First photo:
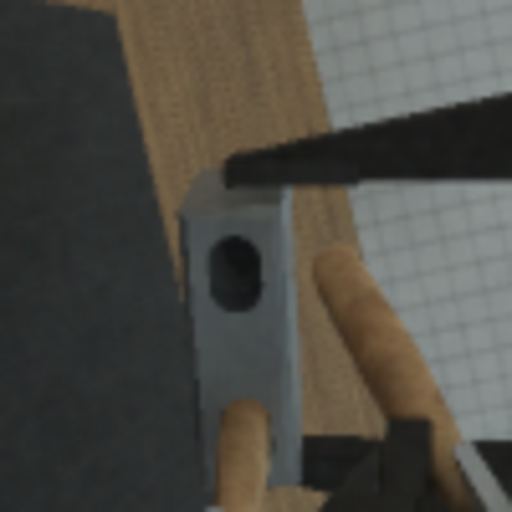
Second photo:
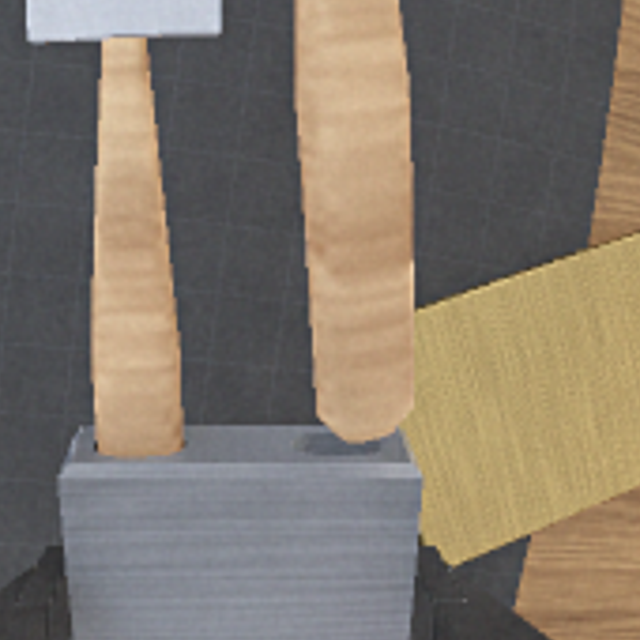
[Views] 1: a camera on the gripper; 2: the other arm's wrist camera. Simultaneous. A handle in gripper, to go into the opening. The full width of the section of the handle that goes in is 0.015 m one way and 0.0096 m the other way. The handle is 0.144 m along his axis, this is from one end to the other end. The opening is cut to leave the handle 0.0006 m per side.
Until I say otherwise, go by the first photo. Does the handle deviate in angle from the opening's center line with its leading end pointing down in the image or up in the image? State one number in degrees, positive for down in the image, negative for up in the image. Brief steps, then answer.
Leading end at (336, 273)
50 mm back along its center line: (394, 373)
If it were straight, that would be at (337, 352)
The difference has a component of 24.7 px down in the image
At about 5.92 px/mm, that's 24.7 / 5.92 = 4.2 mm
Its tail end leans asin(4.2 / 50) = 5° that way, so its leading end points up in the image
=> -5
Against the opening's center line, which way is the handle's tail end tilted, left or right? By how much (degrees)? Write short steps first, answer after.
Leading end at (336, 273)
50 mm back along its center line: (394, 373)
If it were straight, that would be at (337, 352)
The difference has a component of 57.5 px right
At about 6.23 px/mm, that's 57.5 / 6.23 = 9.2 mm
Its tail end leans asin(9.2 / 50) = 11° that way, so its leading end points left
=> 11° right
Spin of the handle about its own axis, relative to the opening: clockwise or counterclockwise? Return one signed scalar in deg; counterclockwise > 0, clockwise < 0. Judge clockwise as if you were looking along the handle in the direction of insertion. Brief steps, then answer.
Across its leading end, its midline runs from (322, 279) to (350, 268)
Matched to the opening, that would run from (322, 275) to (351, 272)
So it's rolled about 17° counterclockwise
=> 17
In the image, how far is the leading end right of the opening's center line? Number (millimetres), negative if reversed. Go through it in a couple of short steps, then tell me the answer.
Leading end at (336, 273), opening at (235, 274)
Gap along the axis ≈ 10.8 mm
Pushed straight in, it lands at (336, 260)
Its miss has a component of 102.1 px right
Scale that way ≈ 4.95 px/mm
Offset = 102.1 / 4.95 = 20.6 mm
=> 20.6
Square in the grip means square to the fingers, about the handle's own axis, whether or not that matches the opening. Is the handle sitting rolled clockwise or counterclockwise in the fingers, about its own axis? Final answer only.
counterclockwise
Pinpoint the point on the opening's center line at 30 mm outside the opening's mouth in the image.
(223, 316)
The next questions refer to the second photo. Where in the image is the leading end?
(366, 429)
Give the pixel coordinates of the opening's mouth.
(338, 443)
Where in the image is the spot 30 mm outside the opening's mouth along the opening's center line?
(343, 275)
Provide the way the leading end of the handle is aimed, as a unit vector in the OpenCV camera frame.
[0.10, 0.77, 0.63]
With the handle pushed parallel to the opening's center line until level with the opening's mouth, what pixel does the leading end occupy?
(362, 493)
